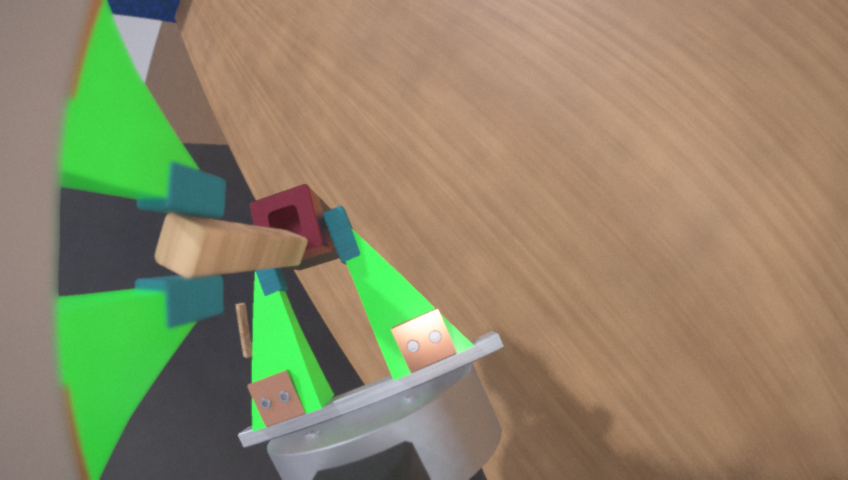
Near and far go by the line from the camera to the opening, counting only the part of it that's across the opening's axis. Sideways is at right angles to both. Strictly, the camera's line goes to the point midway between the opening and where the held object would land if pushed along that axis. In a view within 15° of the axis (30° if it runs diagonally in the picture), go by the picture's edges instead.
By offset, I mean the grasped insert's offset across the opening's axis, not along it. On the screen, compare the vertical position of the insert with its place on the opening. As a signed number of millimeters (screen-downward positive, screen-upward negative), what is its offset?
+7 mm
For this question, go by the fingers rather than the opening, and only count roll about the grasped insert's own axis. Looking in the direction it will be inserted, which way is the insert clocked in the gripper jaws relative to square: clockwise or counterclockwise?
Clockwise
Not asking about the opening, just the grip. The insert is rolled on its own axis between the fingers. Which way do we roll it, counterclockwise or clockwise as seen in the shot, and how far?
Counterclockwise, 19°
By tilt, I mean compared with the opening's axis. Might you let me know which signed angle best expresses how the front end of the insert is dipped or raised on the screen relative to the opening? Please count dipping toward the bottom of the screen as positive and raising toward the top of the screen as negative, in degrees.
-6°
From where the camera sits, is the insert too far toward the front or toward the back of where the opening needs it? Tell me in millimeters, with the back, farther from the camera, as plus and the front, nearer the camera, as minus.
-6 mm
